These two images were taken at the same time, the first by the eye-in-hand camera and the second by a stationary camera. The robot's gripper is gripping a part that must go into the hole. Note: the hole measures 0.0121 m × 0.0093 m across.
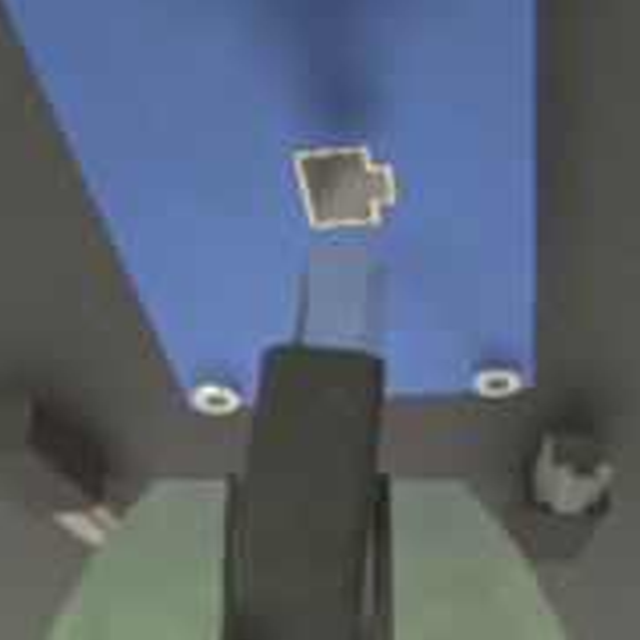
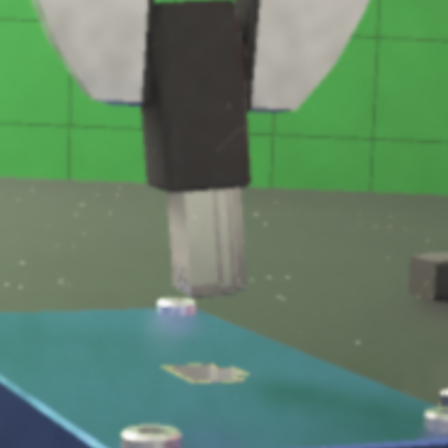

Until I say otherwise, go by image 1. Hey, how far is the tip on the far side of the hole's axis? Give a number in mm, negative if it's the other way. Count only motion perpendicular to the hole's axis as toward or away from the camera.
0.2
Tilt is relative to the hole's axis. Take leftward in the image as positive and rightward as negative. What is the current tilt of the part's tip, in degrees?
-6°
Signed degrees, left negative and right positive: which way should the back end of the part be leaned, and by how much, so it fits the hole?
+6°
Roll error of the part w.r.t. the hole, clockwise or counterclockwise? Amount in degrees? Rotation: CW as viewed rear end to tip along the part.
9° clockwise
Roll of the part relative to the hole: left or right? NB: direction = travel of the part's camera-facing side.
right
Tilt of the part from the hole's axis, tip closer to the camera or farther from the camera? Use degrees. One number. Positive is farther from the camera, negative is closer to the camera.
1
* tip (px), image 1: (338, 274)
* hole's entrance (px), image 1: (338, 188)
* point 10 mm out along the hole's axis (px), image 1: (338, 257)
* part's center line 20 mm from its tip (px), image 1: (318, 433)
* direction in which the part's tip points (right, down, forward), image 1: [0.11, -0.91, 0.40]
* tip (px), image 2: (205, 290)
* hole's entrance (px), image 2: (202, 373)
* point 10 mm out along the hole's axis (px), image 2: (204, 304)
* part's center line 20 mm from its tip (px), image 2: (195, 150)
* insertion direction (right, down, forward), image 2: [-0.05, 0.98, 0.17]
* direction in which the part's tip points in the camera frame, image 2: [0.05, 0.98, 0.20]
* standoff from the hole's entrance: 12.1 mm
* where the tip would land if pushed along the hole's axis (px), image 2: (203, 373)
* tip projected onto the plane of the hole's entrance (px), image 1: (338, 189)
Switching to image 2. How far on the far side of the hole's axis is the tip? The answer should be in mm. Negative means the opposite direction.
-0.2
